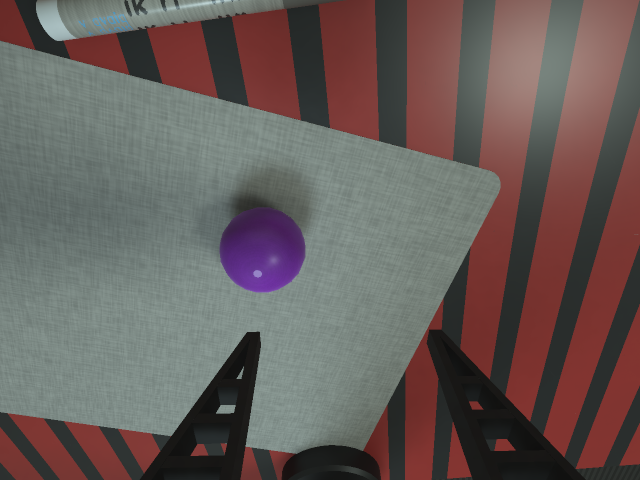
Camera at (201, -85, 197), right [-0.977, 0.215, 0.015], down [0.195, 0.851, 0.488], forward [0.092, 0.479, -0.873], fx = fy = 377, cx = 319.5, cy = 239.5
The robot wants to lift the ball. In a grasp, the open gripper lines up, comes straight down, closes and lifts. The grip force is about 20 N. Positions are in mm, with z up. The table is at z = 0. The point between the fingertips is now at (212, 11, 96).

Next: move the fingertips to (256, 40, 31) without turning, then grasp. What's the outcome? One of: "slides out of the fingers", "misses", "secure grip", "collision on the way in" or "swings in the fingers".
misses

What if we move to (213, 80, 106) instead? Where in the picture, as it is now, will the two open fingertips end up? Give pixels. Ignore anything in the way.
(301, 473) and (443, 470)

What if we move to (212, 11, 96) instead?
(258, 339) and (425, 337)
